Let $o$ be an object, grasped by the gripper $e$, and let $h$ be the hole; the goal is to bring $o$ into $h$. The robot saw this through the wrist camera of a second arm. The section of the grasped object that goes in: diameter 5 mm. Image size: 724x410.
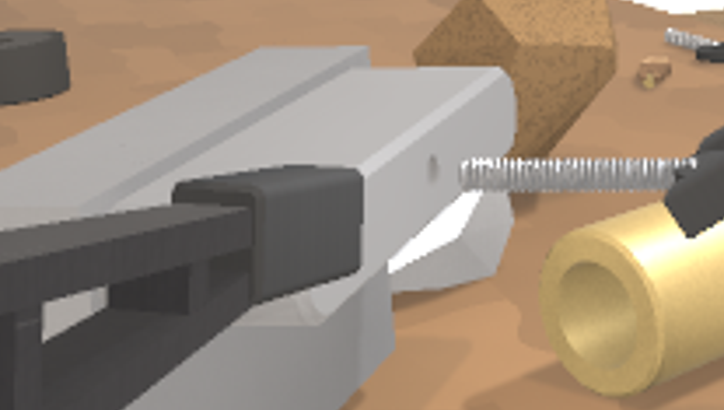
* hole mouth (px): (433, 173)
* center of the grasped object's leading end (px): (464, 175)
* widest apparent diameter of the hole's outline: 35 px
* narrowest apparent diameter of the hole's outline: 11 px
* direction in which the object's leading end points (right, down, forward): [-0.98, 0.01, 0.18]
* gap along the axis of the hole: 5 mm
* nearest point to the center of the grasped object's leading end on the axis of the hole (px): (463, 172)
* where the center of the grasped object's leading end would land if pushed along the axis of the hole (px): (434, 176)
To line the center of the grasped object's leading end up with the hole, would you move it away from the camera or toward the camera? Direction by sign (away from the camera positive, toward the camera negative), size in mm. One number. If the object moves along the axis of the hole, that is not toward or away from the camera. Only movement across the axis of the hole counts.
-1
